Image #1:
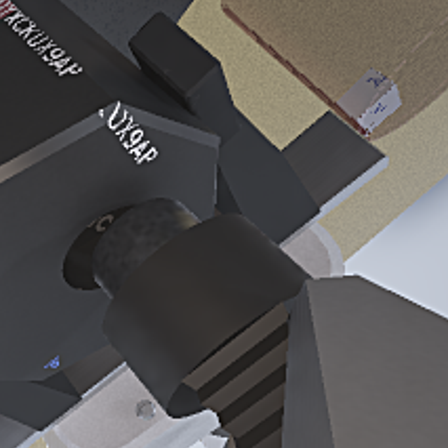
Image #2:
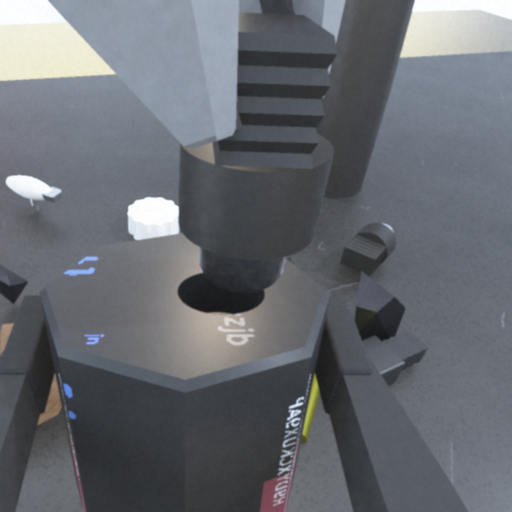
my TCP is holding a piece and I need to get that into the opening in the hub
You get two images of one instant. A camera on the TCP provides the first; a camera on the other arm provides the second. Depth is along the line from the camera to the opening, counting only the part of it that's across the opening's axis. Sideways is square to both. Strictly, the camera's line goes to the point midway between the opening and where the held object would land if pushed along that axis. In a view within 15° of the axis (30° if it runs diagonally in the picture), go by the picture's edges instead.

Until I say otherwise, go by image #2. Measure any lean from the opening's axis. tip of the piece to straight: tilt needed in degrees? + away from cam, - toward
-6°
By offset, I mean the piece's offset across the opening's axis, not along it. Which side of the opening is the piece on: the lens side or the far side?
the far side
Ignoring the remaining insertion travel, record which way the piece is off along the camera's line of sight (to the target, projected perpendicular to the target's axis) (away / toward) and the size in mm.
Away, 3.1 mm
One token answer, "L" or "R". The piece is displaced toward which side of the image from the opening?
R
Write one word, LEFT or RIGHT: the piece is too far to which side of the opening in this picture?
RIGHT
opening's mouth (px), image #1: (110, 250)
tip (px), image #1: (132, 238)
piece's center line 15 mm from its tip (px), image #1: (202, 312)
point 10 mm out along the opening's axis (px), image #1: (147, 295)
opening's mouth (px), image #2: (221, 291)
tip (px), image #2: (240, 270)
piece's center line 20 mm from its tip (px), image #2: (253, 163)
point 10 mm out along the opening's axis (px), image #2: (223, 240)
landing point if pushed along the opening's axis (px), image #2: (239, 284)
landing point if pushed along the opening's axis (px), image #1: (121, 225)
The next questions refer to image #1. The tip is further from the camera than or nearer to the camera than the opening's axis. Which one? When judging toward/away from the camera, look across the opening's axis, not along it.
nearer
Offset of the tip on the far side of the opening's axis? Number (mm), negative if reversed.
-2.8
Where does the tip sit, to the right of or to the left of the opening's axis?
right
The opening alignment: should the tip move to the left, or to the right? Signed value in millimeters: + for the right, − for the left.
-3.4
